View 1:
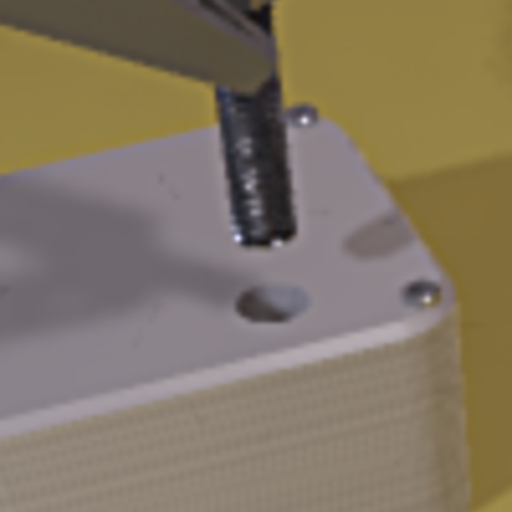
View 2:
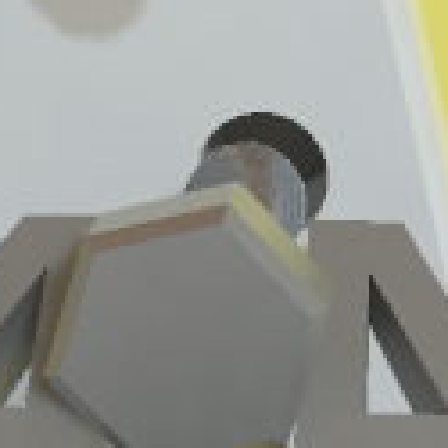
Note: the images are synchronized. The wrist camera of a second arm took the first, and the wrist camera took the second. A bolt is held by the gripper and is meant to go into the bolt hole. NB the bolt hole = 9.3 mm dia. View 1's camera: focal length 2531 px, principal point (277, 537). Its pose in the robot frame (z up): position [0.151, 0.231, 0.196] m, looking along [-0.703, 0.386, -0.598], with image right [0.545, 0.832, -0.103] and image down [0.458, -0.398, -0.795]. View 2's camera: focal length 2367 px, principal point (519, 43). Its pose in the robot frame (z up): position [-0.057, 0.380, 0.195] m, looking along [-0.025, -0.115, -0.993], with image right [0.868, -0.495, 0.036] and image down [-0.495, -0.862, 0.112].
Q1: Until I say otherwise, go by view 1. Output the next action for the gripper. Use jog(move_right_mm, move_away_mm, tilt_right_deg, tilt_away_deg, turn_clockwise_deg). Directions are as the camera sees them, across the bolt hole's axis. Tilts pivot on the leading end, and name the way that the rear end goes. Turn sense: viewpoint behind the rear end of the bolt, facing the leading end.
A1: jog(-0.2, -0.3, 0, 0, 0)
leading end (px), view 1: (265, 235)
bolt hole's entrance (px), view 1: (272, 303)
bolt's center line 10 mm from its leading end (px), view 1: (257, 162)
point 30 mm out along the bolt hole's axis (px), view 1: (245, 83)
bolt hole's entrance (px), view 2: (261, 178)
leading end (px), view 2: (246, 200)
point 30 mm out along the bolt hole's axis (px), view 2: (222, 268)
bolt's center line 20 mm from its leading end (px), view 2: (220, 263)
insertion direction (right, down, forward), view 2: [-0.04, -0.11, 0.99]
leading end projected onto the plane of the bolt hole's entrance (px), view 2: (257, 176)
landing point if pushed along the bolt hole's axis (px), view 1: (274, 301)
